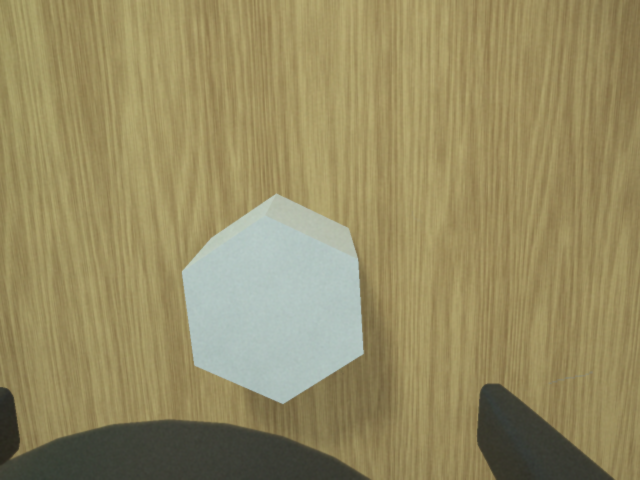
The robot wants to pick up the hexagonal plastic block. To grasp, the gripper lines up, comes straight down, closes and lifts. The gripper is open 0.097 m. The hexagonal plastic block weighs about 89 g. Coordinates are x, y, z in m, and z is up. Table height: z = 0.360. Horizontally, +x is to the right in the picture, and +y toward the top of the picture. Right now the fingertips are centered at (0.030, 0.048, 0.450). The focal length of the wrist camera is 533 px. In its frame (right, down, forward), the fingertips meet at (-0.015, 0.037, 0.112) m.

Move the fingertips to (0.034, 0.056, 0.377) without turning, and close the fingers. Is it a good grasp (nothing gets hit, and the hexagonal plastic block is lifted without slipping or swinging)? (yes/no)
yes

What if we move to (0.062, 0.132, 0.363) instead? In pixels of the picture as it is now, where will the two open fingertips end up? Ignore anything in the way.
(221, 48) and (509, 47)

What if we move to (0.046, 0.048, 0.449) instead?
(94, 413) and (547, 409)
